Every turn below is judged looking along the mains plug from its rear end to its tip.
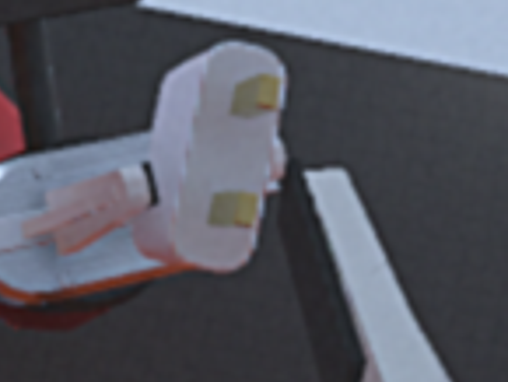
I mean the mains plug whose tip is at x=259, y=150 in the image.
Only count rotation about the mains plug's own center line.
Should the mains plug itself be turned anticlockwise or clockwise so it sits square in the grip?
Clockwise
